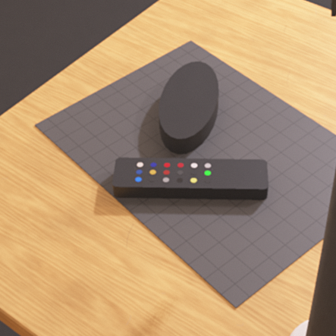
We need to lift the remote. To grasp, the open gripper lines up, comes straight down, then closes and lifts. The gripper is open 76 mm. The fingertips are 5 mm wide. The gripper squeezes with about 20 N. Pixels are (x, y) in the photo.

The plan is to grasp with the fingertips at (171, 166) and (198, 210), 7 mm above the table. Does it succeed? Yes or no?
No
